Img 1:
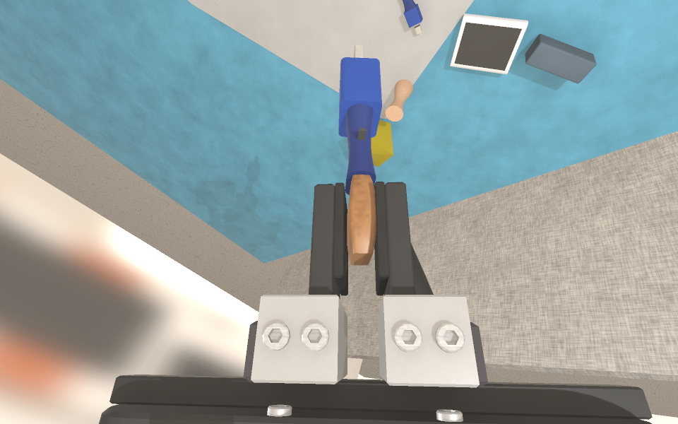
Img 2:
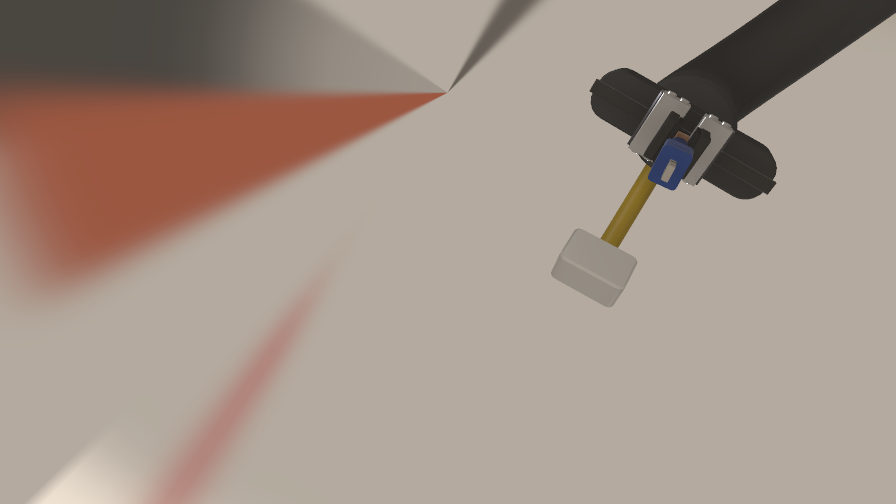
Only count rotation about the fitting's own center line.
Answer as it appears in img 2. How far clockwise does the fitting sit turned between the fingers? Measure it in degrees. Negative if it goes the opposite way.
-6
